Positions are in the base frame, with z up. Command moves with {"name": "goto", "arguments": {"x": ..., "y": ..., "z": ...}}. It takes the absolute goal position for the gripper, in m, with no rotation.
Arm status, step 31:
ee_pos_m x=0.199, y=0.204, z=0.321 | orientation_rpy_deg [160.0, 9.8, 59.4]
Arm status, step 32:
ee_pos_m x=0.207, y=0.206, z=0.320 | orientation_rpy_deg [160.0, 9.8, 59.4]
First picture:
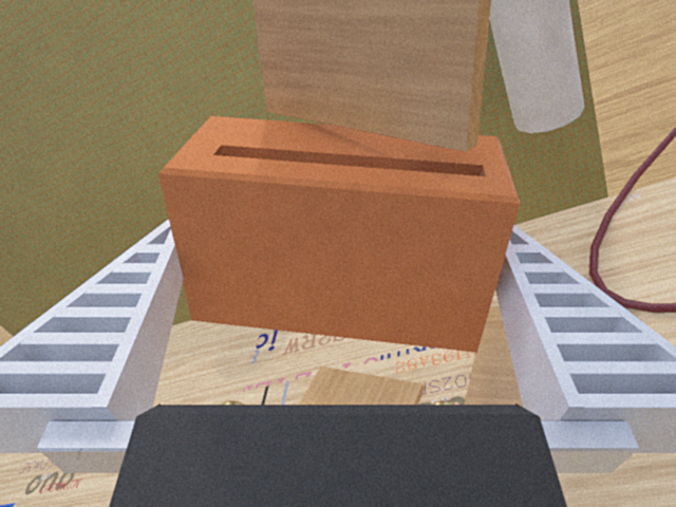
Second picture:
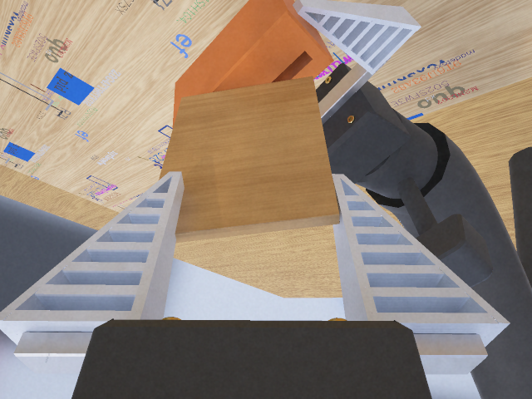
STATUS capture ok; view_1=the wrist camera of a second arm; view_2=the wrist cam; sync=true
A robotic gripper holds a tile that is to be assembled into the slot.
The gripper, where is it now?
x=0.207, y=0.206, z=0.320
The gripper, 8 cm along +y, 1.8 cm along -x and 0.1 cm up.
{"name": "goto", "arguments": {"x": 0.189, "y": 0.286, "z": 0.321}}
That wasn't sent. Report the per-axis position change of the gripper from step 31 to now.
x=0.008, y=0.002, z=-0.001
